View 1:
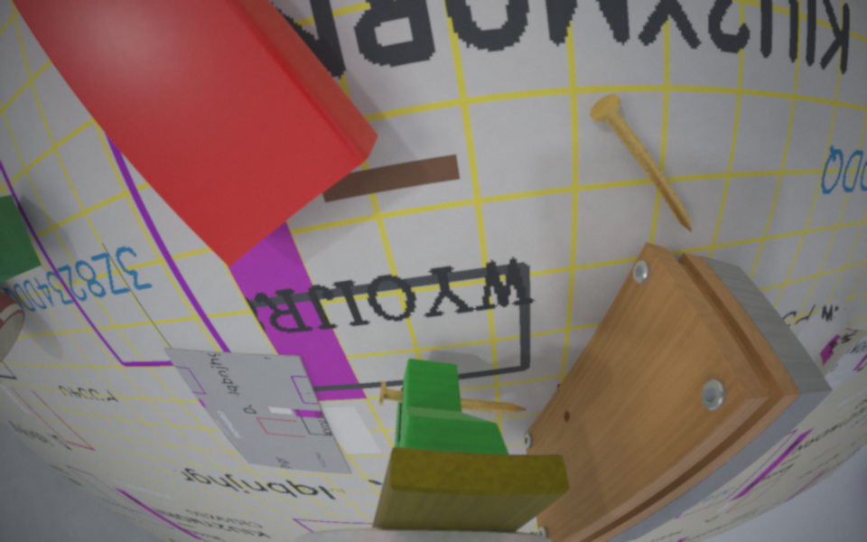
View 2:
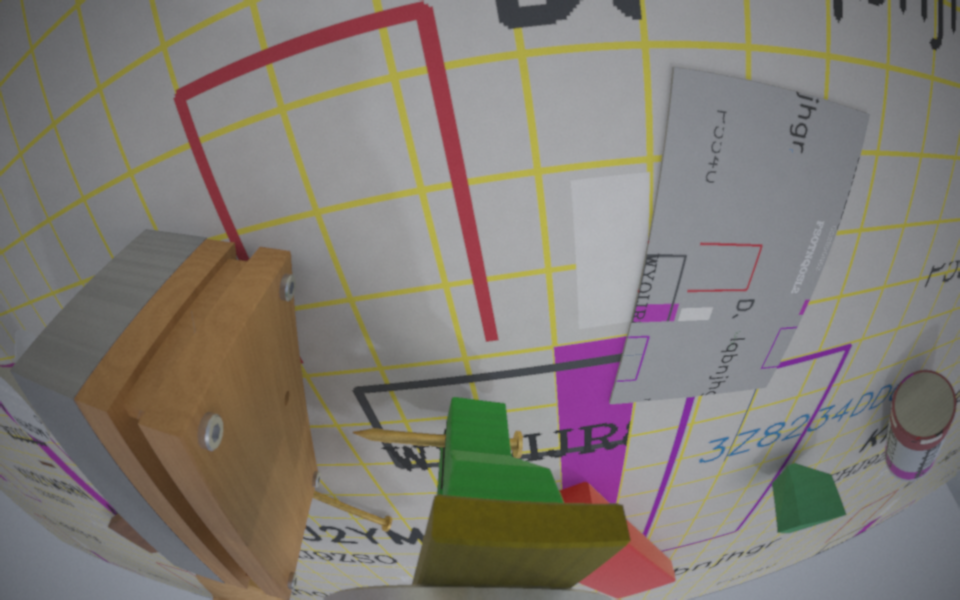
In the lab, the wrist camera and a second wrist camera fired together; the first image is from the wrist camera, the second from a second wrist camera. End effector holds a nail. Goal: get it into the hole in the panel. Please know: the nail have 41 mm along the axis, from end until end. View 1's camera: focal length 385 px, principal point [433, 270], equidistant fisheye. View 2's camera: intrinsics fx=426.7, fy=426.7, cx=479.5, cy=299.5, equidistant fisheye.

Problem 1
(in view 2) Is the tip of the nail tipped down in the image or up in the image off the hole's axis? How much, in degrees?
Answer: 3.2 degrees down

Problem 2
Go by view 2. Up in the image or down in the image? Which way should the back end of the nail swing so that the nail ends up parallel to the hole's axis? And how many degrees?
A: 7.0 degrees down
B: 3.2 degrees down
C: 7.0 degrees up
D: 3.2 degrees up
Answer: B

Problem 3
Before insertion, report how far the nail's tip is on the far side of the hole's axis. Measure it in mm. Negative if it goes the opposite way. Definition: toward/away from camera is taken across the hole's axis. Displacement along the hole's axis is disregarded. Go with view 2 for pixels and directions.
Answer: 3.7
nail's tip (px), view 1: [526, 409]
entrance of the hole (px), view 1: [566, 416]
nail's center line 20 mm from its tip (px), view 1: [457, 403]
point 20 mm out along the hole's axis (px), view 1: [507, 414]
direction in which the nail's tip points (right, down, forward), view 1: [0.99, 0.15, 0.06]
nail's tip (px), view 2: [352, 432]
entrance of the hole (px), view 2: [286, 398]
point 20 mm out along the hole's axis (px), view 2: [367, 413]
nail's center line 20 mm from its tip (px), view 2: [434, 440]
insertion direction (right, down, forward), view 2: [-0.98, -0.15, -0.12]
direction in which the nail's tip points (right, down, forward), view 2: [-0.99, -0.10, -0.13]
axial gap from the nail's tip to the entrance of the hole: 16.7 mm
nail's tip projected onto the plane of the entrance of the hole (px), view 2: [287, 419]
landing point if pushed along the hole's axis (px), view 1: [576, 411]
